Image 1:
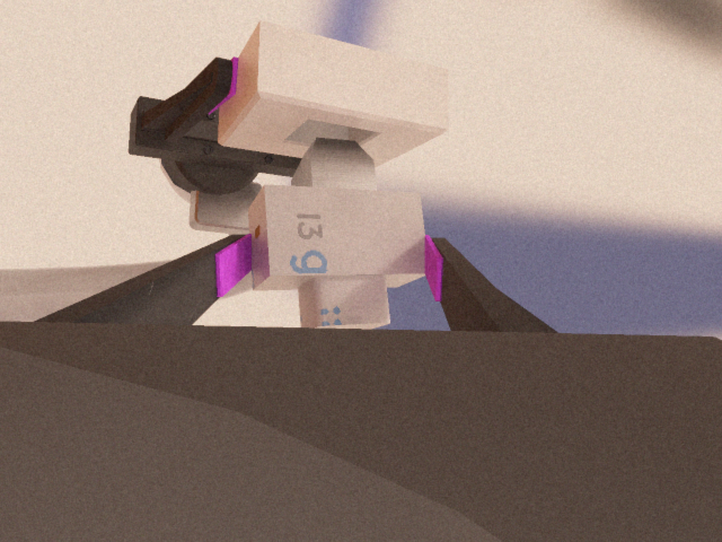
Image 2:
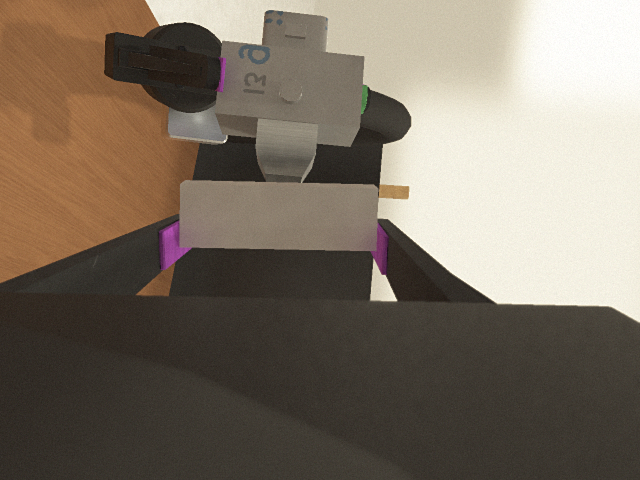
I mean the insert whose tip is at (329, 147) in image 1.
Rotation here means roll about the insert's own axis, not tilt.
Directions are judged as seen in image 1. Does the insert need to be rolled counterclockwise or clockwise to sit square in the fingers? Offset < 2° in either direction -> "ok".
counterclockwise

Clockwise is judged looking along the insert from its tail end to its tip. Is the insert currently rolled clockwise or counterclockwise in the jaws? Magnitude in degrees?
clockwise, 24°

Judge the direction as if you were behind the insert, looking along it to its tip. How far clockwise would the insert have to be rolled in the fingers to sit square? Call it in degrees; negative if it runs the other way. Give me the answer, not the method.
-24

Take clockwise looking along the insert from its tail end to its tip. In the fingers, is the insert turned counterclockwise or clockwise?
clockwise

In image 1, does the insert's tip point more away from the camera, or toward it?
away
